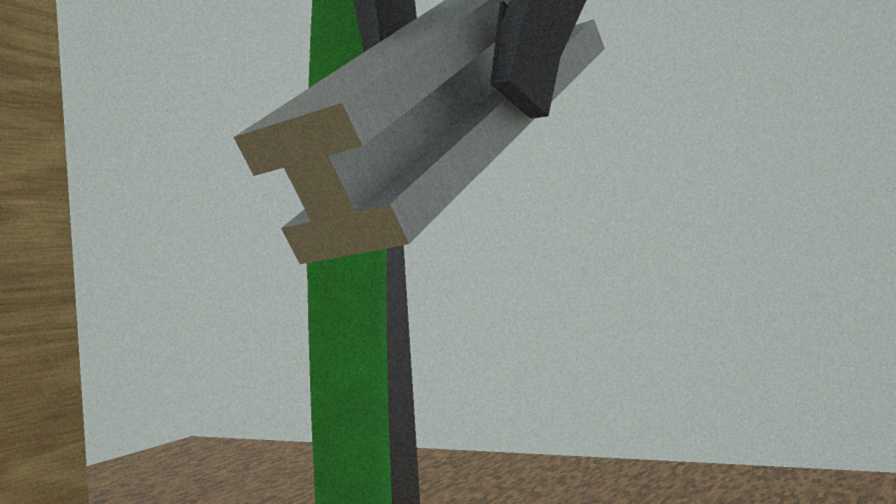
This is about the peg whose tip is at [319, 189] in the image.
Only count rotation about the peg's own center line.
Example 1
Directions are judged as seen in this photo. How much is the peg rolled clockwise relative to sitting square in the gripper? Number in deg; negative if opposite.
-5.8

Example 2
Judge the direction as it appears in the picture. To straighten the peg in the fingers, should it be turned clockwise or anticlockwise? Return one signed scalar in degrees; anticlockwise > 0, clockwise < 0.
-5.8

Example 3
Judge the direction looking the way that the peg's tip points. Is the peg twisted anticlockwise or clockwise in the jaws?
Clockwise
